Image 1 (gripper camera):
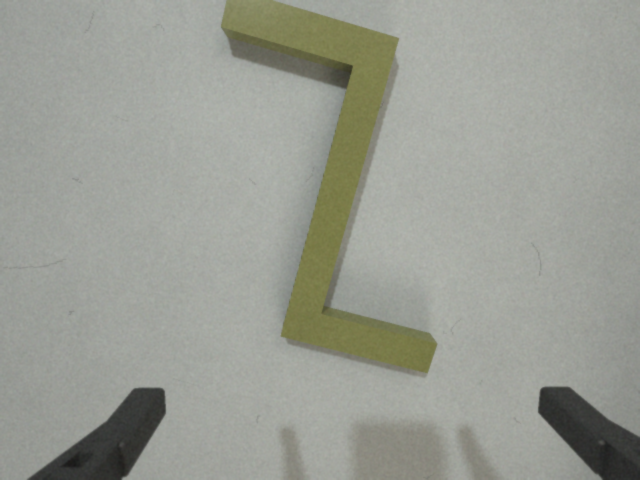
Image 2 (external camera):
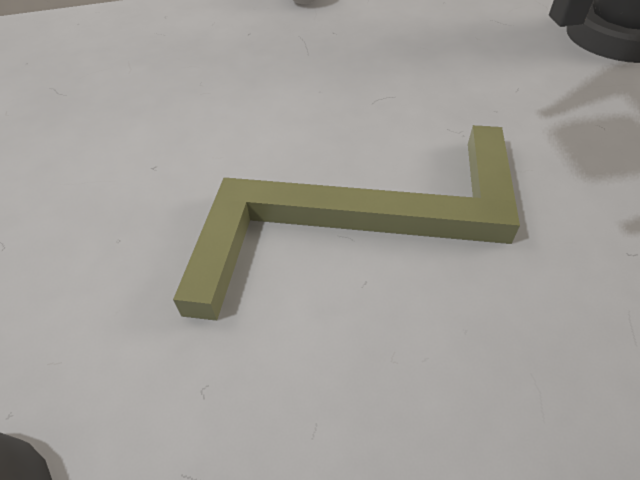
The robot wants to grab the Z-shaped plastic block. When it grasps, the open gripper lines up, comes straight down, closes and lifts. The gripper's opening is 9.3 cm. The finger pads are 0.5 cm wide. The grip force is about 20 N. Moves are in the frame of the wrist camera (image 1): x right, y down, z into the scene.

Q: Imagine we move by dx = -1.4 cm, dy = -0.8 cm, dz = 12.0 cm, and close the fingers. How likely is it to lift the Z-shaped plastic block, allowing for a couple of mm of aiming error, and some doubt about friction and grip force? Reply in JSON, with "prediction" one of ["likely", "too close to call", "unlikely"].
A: {"prediction": "too close to call"}

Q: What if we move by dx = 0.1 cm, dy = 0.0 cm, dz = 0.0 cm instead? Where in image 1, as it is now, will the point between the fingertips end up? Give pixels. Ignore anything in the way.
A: (357, 400)
